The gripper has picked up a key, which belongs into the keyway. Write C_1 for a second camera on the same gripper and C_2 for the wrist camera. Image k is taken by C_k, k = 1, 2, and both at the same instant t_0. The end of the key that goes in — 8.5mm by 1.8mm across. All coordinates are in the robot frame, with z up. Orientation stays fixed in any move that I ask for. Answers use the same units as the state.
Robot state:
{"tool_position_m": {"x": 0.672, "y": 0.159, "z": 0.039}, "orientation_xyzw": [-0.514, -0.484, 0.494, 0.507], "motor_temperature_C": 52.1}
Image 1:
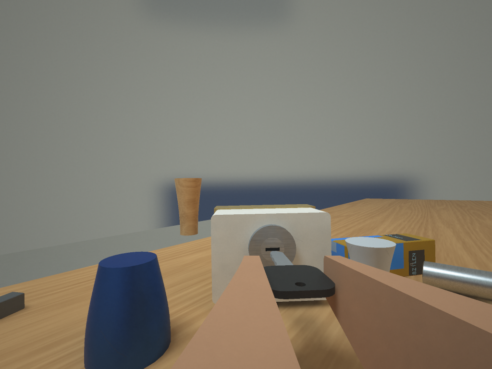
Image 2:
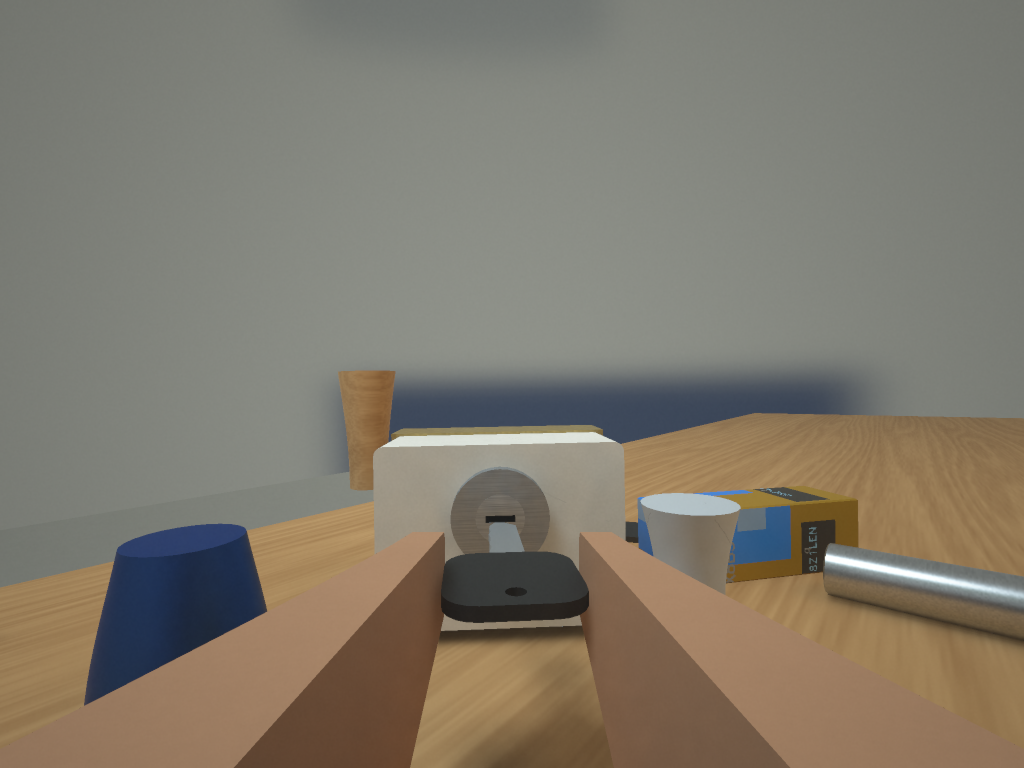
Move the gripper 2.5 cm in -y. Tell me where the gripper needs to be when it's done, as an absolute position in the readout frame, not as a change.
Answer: {"x": 0.672, "y": 0.134, "z": 0.039}

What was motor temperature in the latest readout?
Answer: 52.1 C
